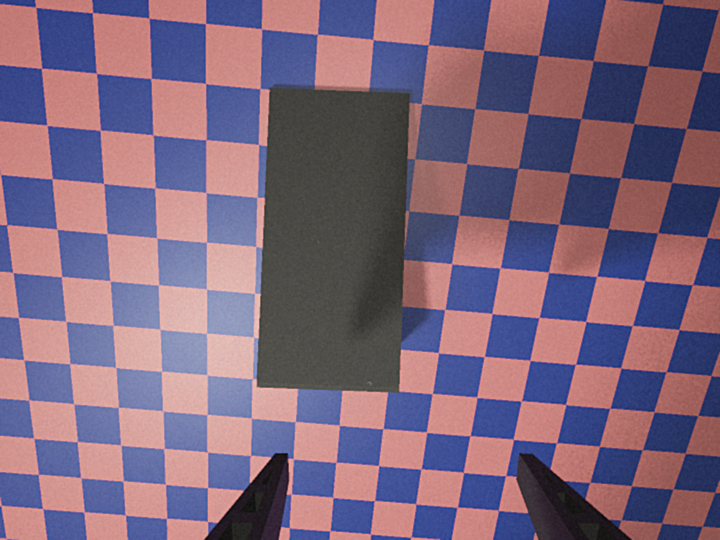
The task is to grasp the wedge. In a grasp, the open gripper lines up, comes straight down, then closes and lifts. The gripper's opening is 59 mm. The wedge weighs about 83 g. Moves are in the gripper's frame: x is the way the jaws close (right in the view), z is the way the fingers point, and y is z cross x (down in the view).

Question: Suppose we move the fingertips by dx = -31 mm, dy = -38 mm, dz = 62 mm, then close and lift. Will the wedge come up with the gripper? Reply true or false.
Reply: false

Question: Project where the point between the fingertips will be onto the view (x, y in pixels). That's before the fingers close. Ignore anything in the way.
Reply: (305, 263)

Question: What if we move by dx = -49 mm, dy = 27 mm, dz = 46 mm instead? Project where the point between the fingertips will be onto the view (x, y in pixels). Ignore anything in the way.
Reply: (259, 442)

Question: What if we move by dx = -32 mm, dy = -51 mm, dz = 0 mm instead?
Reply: (268, 277)

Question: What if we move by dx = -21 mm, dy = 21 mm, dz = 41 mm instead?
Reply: (333, 436)
